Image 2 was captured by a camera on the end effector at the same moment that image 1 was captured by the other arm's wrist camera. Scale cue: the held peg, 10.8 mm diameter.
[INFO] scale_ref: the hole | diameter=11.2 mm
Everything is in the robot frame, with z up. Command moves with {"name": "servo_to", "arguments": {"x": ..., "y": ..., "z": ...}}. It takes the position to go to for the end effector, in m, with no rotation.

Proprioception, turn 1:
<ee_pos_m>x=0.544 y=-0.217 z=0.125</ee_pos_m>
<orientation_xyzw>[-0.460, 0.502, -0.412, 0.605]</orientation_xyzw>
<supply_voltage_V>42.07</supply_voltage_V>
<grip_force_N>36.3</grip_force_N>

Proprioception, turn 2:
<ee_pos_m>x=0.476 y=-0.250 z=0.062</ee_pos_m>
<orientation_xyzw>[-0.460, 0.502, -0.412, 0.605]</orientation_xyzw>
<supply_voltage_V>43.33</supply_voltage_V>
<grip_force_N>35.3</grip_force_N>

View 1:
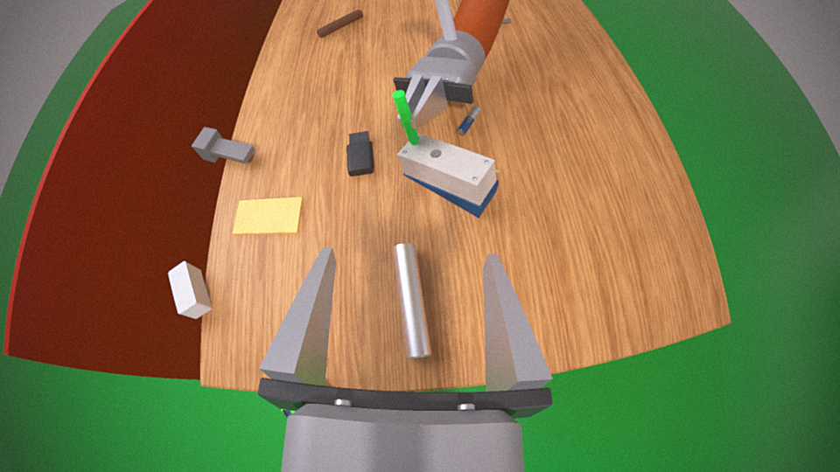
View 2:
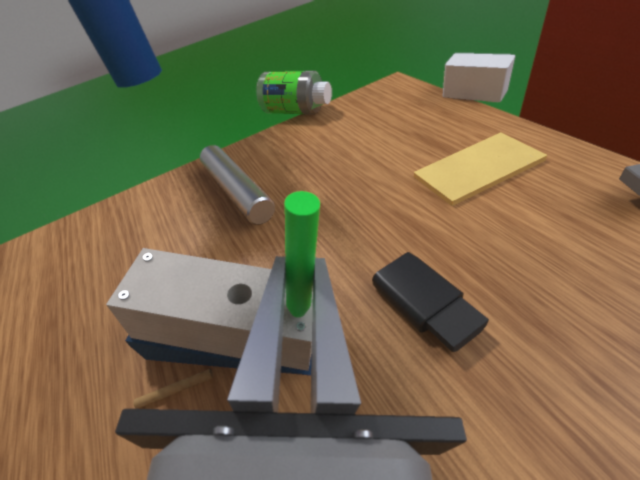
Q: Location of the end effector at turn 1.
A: x=0.544 y=-0.217 z=0.125

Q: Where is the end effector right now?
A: x=0.476 y=-0.250 z=0.062
